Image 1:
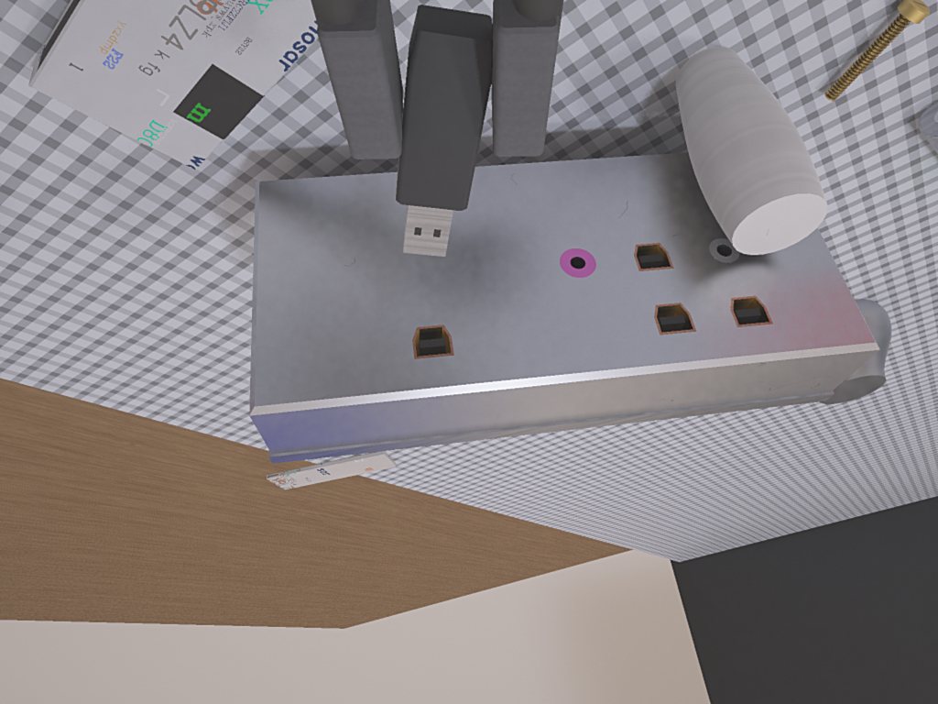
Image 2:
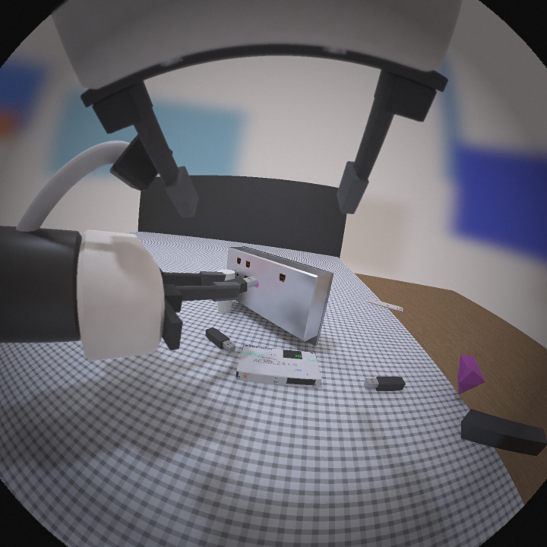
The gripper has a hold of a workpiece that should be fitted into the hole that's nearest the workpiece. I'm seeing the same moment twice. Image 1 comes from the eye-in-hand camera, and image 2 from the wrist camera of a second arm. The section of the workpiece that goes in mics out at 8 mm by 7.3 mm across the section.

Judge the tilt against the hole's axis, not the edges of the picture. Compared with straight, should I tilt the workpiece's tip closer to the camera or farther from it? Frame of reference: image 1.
Farther from the camera.

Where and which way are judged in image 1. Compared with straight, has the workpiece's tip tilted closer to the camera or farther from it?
Closer to the camera.

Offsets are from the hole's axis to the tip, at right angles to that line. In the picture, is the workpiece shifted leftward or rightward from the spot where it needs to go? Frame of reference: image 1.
It's shifted leftward.

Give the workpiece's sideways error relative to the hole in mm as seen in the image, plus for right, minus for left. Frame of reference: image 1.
-1.4 mm

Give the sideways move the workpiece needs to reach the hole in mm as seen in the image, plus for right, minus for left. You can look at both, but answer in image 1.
+1.4 mm

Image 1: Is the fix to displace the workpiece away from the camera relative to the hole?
Yes

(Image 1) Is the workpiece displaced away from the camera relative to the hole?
No

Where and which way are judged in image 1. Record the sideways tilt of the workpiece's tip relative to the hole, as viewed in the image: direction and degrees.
Left, 7°

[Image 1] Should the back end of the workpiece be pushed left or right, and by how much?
Left, 7°

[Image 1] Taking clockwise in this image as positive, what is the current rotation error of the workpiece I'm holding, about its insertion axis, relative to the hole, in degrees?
+7°

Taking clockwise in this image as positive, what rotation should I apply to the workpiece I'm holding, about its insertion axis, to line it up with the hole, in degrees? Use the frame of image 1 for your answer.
-7°

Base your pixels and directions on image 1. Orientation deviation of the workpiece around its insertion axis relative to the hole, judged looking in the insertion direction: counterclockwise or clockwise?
clockwise
